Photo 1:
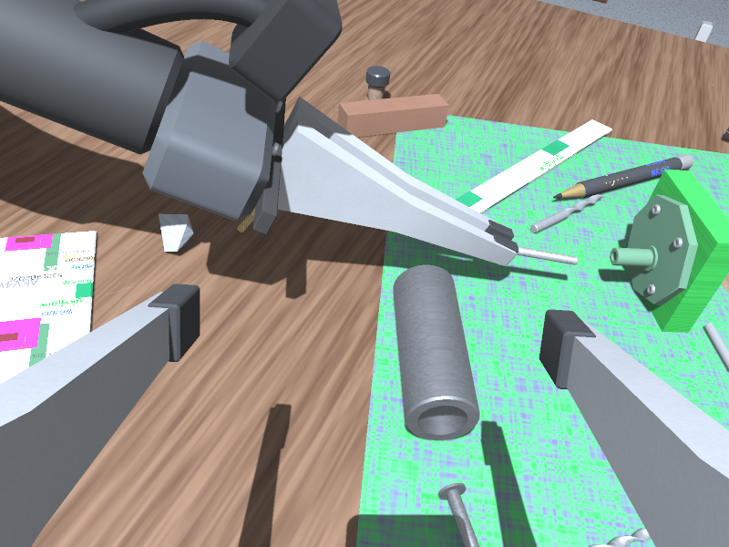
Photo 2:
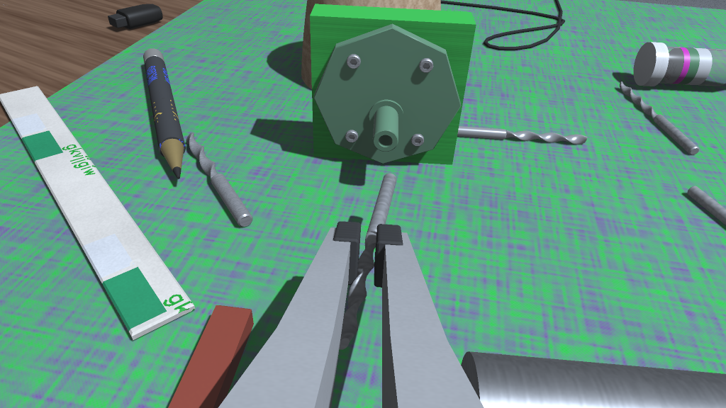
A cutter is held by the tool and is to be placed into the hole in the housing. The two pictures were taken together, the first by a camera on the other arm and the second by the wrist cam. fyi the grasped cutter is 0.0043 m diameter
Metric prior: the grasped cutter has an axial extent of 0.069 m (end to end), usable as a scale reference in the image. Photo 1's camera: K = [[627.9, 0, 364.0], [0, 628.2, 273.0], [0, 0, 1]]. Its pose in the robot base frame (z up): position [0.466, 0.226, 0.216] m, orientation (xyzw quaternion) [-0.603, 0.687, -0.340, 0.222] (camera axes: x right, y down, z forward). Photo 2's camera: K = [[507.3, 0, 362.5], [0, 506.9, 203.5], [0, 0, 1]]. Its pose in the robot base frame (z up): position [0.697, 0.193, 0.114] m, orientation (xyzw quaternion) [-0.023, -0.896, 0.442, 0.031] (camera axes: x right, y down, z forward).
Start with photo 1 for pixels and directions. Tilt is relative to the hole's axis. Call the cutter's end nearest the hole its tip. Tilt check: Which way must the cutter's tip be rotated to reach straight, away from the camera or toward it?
The tip must be rotated 4° away from the camera.

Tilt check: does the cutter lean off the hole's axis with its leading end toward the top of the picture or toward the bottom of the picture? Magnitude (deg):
Down, 7°

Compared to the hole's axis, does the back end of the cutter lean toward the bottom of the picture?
No
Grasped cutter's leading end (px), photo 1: [576, 261]
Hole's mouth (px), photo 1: [613, 256]
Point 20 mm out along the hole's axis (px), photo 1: [575, 254]
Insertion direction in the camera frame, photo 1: [0.99, 0.04, 0.11]
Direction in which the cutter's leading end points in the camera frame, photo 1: [0.98, 0.17, 0.04]
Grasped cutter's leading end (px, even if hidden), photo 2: [390, 178]
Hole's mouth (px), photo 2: [385, 141]
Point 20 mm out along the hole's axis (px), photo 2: [384, 172]
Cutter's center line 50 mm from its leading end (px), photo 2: [360, 283]
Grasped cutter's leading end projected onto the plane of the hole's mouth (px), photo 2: [390, 147]
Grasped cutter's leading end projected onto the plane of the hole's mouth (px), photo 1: [613, 262]
